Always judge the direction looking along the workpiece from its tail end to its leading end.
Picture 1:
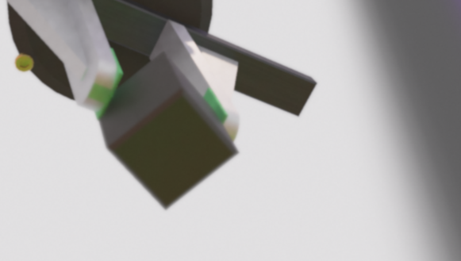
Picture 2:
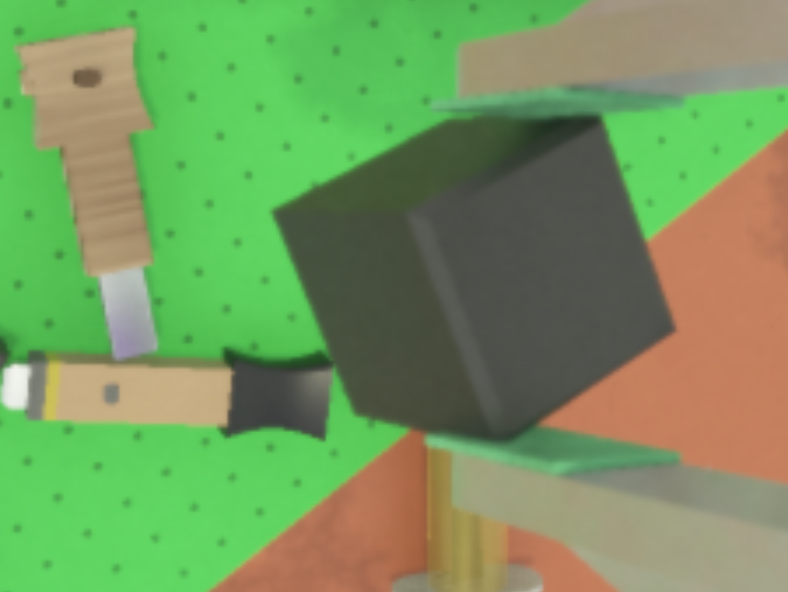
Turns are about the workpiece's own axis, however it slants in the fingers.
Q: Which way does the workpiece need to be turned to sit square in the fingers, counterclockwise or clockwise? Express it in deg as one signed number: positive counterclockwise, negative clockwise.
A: -25.8
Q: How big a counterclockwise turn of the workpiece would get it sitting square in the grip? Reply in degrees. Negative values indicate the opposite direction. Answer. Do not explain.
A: -25.8
